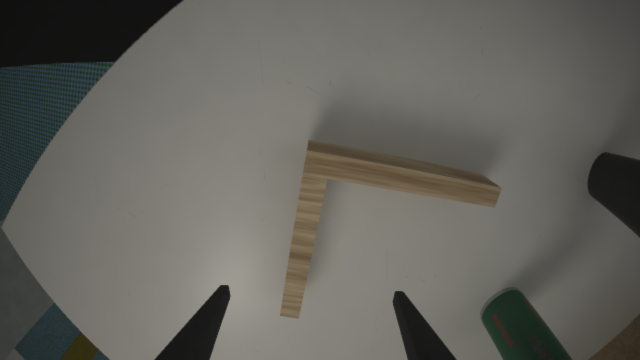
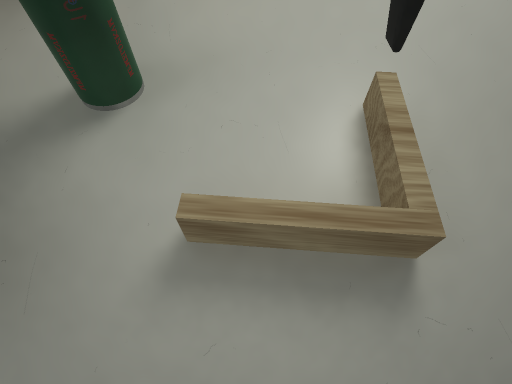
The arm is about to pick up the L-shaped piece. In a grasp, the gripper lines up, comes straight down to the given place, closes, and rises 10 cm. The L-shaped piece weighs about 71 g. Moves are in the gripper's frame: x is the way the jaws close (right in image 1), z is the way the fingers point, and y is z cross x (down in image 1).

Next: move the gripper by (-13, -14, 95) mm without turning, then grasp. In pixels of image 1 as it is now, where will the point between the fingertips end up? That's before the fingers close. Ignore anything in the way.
(296, 186)

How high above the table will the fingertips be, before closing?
8 mm

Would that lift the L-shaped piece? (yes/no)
yes
